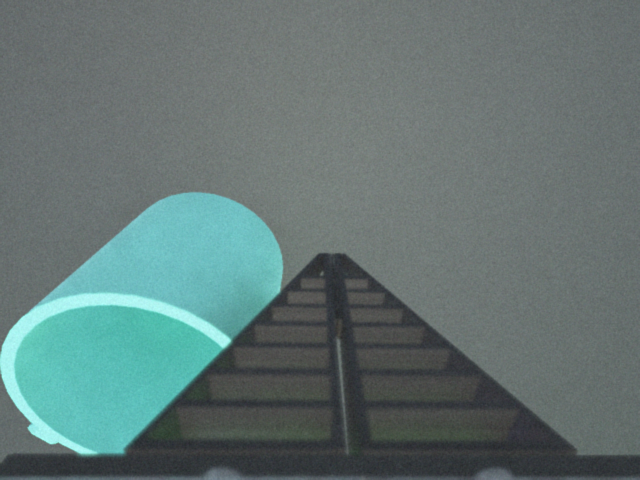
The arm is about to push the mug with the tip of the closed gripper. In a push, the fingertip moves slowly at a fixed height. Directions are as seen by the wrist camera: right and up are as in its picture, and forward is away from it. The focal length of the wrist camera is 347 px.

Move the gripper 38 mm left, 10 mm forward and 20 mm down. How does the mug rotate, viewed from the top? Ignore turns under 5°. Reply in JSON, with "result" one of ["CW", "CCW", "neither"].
{"result": "neither"}
